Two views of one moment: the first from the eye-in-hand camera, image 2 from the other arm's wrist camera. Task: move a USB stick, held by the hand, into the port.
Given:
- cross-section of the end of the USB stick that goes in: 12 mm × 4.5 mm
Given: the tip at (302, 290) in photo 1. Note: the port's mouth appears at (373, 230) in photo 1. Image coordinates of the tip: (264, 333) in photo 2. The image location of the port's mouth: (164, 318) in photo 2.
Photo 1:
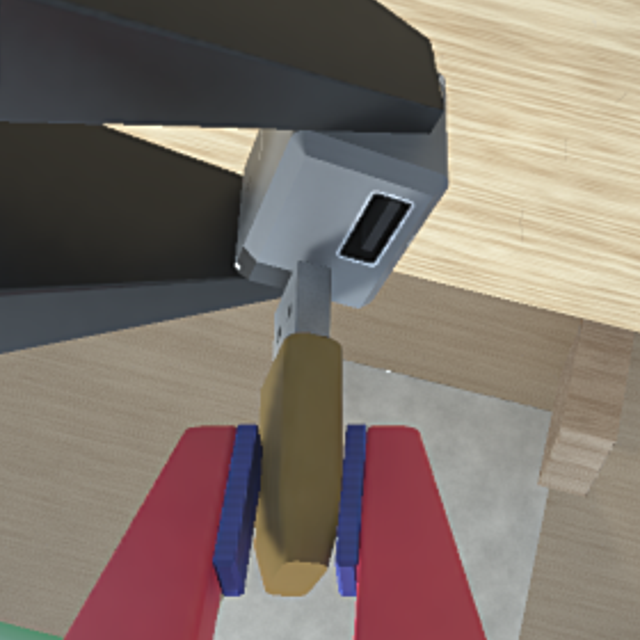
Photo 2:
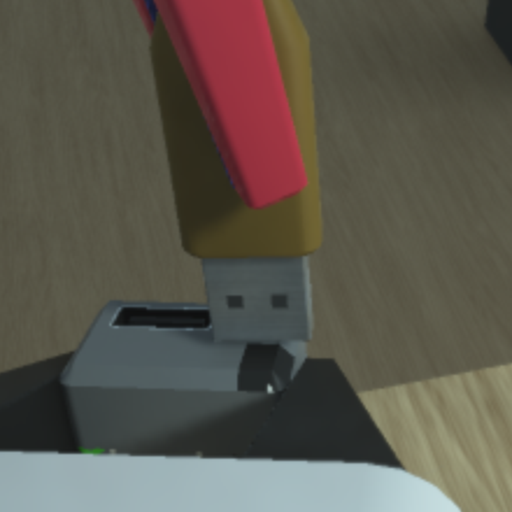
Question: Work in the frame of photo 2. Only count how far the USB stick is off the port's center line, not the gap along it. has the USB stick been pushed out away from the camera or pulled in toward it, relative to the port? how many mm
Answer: pulled in toward the camera, 8.0 mm

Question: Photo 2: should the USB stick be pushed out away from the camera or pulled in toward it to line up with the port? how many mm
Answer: pushed out away from the camera, 8.0 mm
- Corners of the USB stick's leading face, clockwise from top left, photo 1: (297, 258), (331, 266), (306, 320), (274, 313)
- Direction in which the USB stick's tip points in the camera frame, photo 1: [-0.04, -0.90, 0.43]
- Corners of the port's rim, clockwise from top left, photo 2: (121, 307), (215, 310), (208, 329), (111, 326)
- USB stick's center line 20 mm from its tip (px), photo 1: (299, 422)
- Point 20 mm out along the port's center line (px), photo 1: (372, 369)

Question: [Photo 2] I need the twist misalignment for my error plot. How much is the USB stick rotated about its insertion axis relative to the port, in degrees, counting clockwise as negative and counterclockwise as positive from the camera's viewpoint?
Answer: 3°

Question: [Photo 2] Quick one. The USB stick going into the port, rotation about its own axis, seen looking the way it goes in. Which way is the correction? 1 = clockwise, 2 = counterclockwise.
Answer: 1
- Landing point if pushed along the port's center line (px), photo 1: (302, 284)
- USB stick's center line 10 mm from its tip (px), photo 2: (255, 260)

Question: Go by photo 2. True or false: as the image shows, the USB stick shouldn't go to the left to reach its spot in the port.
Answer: False

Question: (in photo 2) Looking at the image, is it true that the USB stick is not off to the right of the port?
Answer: No
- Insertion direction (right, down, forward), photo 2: [-0.02, 0.80, 0.60]

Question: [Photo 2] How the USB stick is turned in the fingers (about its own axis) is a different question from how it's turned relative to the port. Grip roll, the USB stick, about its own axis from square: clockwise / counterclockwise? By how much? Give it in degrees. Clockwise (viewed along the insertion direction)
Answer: 23 degrees clockwise
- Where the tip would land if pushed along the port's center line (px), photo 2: (264, 340)
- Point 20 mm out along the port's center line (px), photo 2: (140, 169)
